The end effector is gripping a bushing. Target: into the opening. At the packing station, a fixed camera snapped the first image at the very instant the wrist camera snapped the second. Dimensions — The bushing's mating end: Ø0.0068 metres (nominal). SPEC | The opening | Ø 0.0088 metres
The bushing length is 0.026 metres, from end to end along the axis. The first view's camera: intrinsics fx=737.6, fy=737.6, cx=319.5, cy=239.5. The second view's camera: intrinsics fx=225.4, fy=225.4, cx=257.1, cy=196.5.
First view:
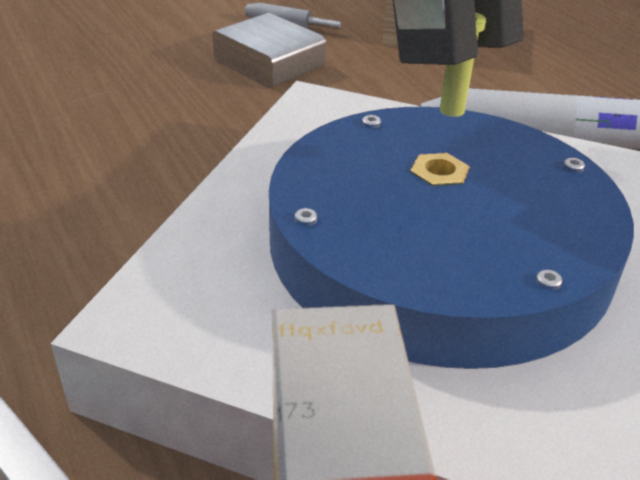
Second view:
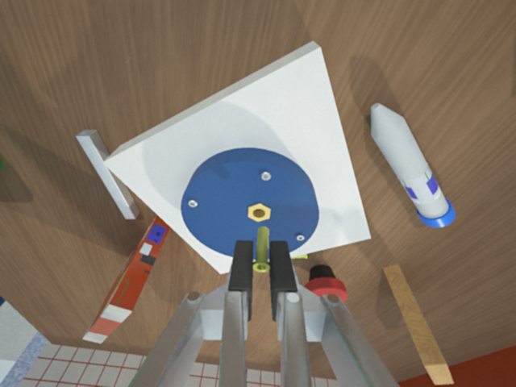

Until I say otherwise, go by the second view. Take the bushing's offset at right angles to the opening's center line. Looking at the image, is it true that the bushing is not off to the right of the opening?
No
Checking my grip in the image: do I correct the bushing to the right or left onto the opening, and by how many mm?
Left, 3.4 mm
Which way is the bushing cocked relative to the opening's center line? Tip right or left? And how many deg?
right, 0.7°
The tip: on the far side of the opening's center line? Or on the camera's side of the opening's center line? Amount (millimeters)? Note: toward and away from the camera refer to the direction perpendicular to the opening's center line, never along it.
camera's side, 1.6 mm
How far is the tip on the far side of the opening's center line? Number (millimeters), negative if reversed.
-1.6
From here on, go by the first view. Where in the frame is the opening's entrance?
(440, 167)
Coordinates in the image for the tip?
(451, 110)
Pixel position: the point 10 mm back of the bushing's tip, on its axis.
(457, 76)
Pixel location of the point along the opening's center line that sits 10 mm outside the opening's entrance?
(445, 136)
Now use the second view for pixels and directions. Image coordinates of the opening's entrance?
(258, 213)
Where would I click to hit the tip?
(263, 230)
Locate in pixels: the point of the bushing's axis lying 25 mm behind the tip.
(261, 265)
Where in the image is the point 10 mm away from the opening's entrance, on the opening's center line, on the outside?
(258, 224)
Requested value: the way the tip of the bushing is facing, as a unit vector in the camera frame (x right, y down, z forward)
[0.06, -0.66, 0.75]
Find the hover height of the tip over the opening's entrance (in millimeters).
16.1 mm
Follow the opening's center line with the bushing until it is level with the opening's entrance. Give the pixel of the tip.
(263, 211)
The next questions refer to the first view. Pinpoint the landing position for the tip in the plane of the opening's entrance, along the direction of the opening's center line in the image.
(443, 160)
